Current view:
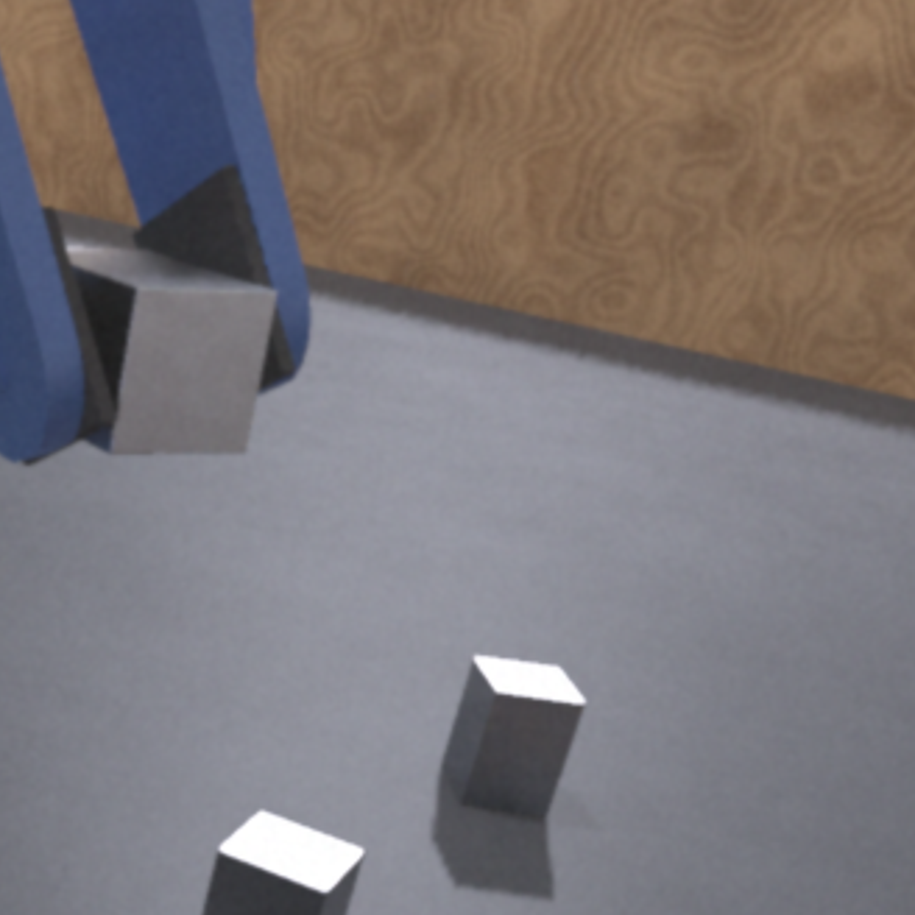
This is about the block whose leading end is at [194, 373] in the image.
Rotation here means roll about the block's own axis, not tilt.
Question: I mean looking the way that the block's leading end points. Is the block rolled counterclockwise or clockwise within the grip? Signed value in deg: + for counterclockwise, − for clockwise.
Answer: 14
